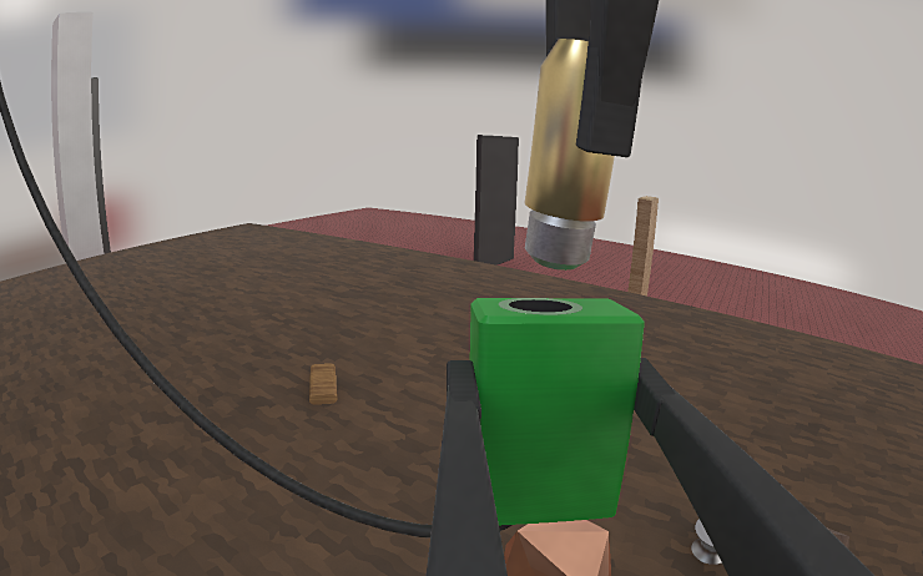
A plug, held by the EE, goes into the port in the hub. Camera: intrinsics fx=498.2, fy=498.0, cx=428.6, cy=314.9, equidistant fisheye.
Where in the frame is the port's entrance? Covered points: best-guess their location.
[540, 305]
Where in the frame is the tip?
[555, 261]
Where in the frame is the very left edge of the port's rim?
[508, 304]
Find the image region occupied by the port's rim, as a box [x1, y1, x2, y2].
[508, 299, 572, 312]
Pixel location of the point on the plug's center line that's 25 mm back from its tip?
[571, 164]
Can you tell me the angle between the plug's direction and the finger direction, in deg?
0.0°
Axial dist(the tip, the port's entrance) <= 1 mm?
no
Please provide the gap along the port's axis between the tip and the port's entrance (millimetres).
13 mm
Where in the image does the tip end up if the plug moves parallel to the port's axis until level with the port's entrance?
[553, 309]
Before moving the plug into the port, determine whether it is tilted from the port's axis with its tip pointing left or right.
left
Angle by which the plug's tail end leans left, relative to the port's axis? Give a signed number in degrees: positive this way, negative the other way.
-7.3
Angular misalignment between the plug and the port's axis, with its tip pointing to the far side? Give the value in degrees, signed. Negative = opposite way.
14.6
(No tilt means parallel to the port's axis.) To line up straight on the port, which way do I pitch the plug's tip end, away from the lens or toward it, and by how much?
Toward the lens, 14.6°
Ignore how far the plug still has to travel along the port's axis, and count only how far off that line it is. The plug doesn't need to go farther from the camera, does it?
Yes, it does.
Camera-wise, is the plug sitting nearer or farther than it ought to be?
nearer
